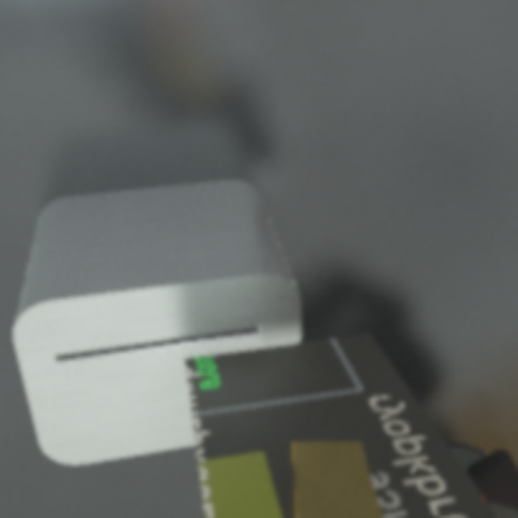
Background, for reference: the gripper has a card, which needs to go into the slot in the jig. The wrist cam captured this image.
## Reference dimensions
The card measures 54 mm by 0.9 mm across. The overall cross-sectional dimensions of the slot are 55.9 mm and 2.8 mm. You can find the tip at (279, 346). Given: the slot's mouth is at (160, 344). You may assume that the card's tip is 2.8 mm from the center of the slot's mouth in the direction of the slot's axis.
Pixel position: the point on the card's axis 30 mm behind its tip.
(305, 410)

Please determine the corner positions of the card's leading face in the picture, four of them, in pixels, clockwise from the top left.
(189, 356), (365, 333), (365, 336), (189, 359)

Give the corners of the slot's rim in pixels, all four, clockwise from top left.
(55, 355), (259, 326), (259, 333), (56, 363)

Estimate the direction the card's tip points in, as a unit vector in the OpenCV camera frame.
[-0.19, -0.28, 0.94]

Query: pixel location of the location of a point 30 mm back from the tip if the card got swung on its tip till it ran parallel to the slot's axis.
(305, 428)

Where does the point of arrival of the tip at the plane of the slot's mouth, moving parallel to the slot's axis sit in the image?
(277, 339)

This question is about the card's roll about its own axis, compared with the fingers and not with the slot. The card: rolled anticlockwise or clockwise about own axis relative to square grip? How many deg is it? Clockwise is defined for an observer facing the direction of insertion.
0°

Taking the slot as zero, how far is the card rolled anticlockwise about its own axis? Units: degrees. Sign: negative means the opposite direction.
-1

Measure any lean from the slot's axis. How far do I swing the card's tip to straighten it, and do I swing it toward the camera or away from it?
10°, toward the camera

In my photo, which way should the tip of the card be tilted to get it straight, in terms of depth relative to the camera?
Toward the camera

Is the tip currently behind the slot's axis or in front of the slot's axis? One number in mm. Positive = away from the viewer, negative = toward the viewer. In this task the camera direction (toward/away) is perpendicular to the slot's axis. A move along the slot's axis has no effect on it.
8

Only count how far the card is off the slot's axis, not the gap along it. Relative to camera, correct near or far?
Near

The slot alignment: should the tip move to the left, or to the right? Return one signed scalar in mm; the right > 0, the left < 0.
-32

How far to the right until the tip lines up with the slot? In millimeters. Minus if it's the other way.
-32

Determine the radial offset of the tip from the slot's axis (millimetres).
33 mm
